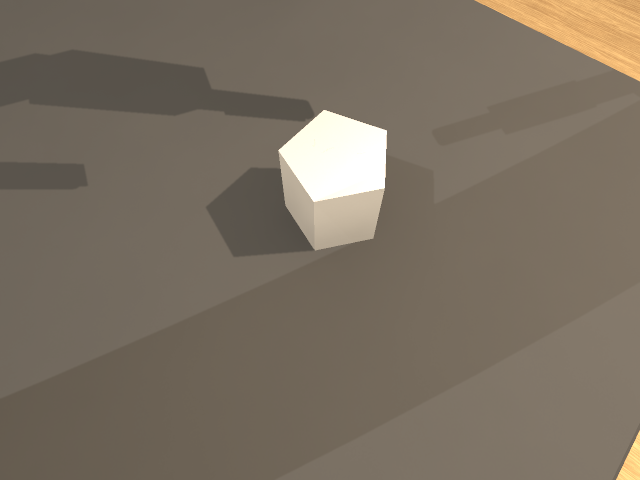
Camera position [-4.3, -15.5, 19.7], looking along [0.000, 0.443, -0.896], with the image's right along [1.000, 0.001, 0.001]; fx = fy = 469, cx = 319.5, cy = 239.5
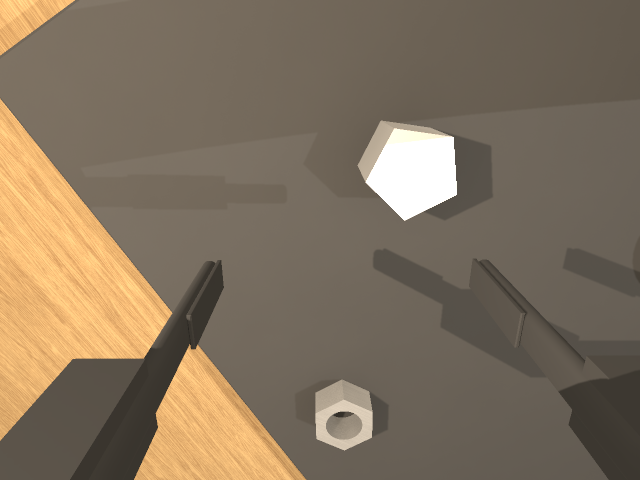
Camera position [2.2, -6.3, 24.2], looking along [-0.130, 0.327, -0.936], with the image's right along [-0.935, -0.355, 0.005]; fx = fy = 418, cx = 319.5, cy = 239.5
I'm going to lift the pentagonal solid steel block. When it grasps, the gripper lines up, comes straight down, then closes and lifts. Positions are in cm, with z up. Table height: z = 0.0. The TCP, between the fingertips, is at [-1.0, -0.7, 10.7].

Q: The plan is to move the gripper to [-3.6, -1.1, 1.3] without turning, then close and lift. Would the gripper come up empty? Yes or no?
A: Yes

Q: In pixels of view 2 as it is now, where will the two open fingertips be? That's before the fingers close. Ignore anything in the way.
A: [303, 211] and [457, 210]

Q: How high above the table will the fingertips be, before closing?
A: 1.3 cm

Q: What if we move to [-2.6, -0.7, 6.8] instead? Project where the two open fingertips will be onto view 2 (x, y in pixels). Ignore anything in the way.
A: [275, 247] and [471, 246]
